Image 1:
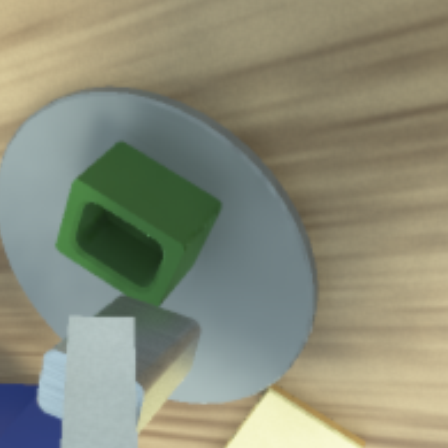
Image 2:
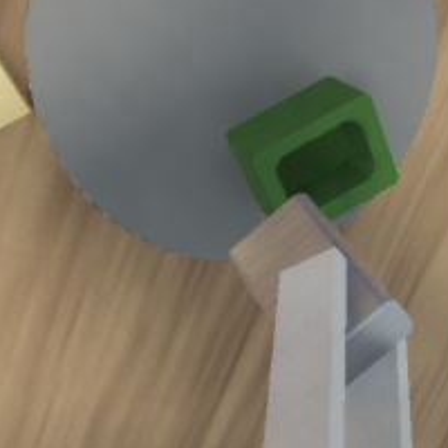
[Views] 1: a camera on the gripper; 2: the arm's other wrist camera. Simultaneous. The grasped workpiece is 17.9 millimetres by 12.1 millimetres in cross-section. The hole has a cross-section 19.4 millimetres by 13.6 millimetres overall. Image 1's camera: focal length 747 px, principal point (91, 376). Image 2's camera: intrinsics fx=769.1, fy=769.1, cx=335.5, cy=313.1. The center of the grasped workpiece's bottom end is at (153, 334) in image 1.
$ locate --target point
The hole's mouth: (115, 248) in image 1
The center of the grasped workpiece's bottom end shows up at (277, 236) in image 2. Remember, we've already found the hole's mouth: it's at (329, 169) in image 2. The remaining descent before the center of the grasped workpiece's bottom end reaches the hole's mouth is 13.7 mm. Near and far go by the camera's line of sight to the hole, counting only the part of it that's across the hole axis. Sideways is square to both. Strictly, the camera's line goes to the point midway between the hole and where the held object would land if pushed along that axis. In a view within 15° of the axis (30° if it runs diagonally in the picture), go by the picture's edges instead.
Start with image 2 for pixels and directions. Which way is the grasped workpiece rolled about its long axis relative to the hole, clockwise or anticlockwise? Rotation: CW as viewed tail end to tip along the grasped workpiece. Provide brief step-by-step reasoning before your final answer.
Across its tip, its midline runs from (241, 267) to (312, 206)
Matched to the hole, that would run from (236, 260) to (316, 213)
So it's rolled about 15° anticlockwise
Final answer: Anticlockwise

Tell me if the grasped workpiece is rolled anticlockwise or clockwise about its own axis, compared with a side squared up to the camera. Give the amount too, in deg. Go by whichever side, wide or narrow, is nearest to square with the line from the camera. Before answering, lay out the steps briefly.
Across its tip, its midline runs from (241, 267) to (312, 206)
Square to the camera, that would run from (239, 265) to (314, 208)
So it's rolled about 5° anticlockwise
Final answer: 5° anticlockwise

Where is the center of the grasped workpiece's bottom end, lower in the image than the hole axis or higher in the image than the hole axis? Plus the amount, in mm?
6.0 mm lower

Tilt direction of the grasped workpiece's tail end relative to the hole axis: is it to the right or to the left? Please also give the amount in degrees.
8° right

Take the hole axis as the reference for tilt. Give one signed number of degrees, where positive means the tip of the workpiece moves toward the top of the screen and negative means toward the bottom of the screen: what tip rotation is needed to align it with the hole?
-18

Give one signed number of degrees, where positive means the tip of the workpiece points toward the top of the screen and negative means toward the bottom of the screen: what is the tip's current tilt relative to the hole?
18

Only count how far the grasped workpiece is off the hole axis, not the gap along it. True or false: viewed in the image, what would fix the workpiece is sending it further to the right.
True

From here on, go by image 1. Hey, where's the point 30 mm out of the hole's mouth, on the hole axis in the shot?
(32, 334)

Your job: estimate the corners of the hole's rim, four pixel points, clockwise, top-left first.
(84, 198), (165, 250), (145, 294), (70, 246)

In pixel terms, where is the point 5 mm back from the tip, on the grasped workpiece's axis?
(143, 343)

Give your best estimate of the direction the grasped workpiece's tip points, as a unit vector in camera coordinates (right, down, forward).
[0.43, -0.40, 0.81]

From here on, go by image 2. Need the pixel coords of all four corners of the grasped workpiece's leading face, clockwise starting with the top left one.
(226, 253), (299, 190), (325, 221), (256, 279)

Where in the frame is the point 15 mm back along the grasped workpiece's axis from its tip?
(318, 291)

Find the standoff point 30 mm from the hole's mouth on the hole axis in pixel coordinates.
(401, 223)

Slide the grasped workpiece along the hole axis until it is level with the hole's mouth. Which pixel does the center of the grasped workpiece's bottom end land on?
(252, 210)

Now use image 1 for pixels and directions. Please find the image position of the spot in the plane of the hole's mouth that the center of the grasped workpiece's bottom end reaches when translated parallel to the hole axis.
(185, 294)
